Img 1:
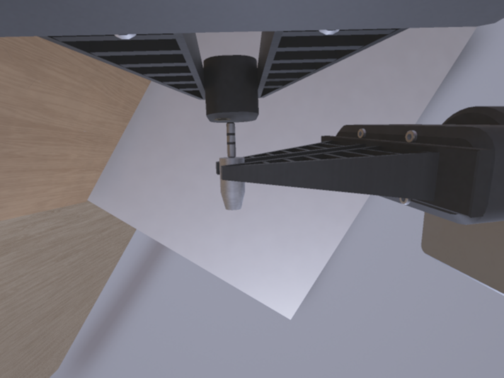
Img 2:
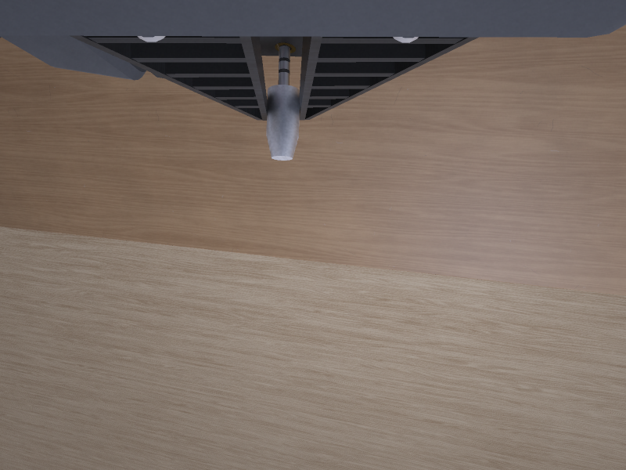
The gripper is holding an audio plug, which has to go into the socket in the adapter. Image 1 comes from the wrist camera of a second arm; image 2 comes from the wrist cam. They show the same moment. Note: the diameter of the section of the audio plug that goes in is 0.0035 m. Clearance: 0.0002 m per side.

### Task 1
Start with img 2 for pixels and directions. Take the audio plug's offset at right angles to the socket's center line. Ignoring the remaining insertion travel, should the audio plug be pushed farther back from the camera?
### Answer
Yes.
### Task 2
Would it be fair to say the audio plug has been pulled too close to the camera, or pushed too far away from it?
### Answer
pulled
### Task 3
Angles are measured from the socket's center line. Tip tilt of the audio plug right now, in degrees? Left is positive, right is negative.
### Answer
+4°
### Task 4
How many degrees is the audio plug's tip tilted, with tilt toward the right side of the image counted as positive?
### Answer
-4°
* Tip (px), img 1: (230, 122)
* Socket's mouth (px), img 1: (222, 119)
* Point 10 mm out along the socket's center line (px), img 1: (223, 144)
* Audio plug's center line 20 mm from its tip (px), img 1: (232, 172)
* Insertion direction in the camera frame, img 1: [-0.04, -0.99, -0.09]
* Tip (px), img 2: (284, 46)
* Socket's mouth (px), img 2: (285, 48)
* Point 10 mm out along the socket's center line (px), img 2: (282, 78)
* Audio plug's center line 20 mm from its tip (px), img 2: (283, 110)
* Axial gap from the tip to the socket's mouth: 1.2 mm
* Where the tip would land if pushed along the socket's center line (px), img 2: (285, 43)
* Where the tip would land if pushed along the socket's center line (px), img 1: (230, 119)
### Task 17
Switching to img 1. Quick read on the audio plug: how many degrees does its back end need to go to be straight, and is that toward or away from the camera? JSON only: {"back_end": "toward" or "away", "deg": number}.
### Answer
{"back_end": "toward", "deg": 4}
